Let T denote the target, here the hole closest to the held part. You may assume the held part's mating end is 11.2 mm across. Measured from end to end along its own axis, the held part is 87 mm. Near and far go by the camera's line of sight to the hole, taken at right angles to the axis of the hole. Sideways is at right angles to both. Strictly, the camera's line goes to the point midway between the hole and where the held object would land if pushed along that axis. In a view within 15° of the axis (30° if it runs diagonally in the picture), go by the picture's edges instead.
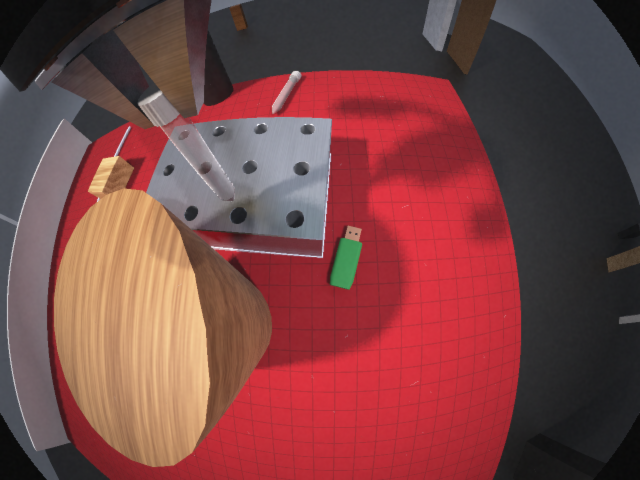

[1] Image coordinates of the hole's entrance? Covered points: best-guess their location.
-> [238, 215]
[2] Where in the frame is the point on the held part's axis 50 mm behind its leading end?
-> [195, 151]
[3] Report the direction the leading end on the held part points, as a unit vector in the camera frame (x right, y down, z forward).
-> [0.00, 0.27, 0.96]
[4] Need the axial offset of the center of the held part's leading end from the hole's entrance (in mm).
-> 14.2 mm
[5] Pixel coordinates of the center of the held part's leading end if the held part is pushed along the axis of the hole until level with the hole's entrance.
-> [239, 208]
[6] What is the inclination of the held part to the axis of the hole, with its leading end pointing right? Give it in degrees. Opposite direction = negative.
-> 0
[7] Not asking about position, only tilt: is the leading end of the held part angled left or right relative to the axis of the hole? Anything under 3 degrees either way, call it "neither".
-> neither
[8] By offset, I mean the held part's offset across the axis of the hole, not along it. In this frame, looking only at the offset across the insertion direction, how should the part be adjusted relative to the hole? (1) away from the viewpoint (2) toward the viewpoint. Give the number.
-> 2
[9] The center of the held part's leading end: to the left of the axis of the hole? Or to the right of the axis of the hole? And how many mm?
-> Right, 3.6 mm
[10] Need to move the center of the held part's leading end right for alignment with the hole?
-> No
